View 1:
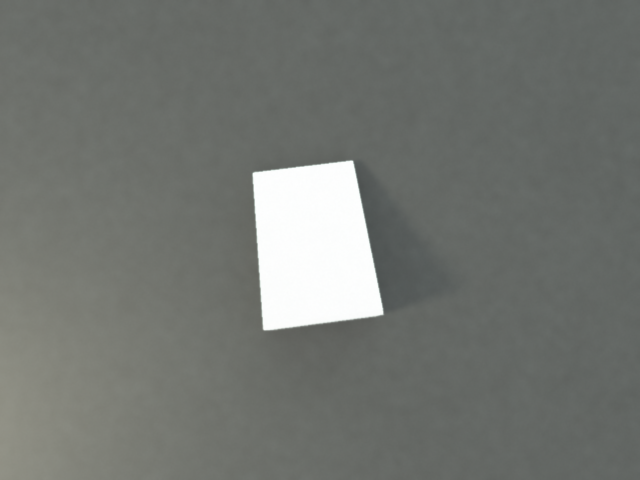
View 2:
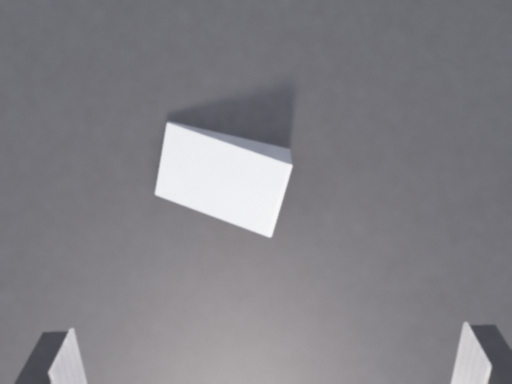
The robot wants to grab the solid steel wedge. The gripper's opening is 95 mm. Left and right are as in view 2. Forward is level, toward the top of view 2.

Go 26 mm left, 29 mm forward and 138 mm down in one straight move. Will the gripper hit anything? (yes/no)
no
